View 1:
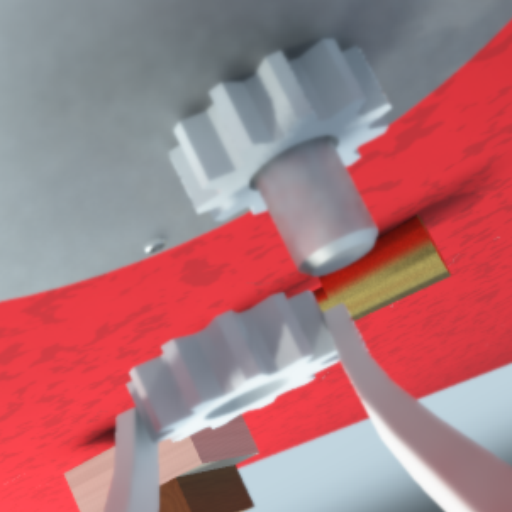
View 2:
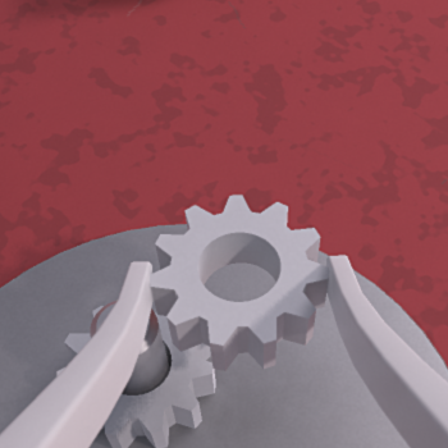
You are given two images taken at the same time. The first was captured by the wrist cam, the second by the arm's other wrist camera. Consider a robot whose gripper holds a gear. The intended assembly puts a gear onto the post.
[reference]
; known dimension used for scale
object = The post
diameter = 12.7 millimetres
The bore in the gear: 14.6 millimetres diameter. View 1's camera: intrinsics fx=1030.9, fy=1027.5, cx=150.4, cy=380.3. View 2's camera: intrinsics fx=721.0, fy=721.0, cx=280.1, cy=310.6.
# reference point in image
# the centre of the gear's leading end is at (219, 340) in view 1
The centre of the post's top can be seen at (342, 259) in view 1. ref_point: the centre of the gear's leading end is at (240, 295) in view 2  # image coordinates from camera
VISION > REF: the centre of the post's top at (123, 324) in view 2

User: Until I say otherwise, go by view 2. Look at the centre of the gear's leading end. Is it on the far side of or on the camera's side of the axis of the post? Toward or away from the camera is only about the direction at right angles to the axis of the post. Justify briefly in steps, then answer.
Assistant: View 2: leading end at (240, 295), post at (123, 324)
View 1: leading end at (219, 340), post at (342, 259)
Let g be the gap along the axis, d the offset away from view 2's camera, and s the offset to the right in view 2
s ≈ 22.3 mm
In view 2 it looks -1.6 mm out along the axis: 0.51 g + 0.85 d - 0.14 s = -1.6
In view 1 it looks 2.5 mm out along the axis: 0.98 g + 0.22 d + 0.04 s = 2.5
Solving: g = 1.4 mm, d = 0.9 mm
Answer: far side

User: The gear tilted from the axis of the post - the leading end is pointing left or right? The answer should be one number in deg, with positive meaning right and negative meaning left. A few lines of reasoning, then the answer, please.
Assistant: Leading end at (240, 295)
10 mm back along its center line: (239, 266)
If it were straight, that would be at (239, 266)
The difference has a component of 0.2 px left
At about 5.69 px/mm, that's 0.2 / 5.69 = 0.0 mm
Its tail end leans asin(0.0 / 10) = 0° that way
Answer: 0
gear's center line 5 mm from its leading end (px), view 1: (233, 369)
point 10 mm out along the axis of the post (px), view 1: (373, 320)
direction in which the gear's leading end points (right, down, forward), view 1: [-0.41, -0.89, 0.20]
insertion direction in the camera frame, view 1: [-0.41, -0.89, 0.20]
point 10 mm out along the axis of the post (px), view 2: (113, 296)
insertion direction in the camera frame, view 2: [-0.03, 0.50, 0.87]
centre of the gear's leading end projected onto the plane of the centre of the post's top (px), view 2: (240, 299)
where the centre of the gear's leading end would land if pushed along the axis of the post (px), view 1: (215, 332)

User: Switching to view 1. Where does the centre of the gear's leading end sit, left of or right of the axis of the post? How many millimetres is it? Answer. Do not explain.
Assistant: left, 21.4 mm

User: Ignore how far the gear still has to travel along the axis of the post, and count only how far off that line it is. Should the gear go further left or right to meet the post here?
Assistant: right
